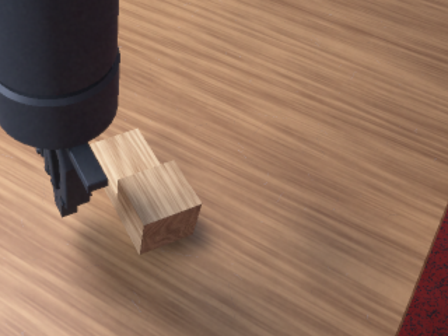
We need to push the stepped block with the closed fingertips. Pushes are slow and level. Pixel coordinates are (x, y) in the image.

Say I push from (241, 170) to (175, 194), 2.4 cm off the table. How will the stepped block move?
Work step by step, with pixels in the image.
In the image, it goes mostly left.
The center of mass is at (145, 192). Projected to the push's height, it's at (146, 184).
The push's line passes below the center of mass.
Pushing left, below the center of mass, turns it clockwise.
Answer: It slides, and turns clockwise by about 10° (seen from above).
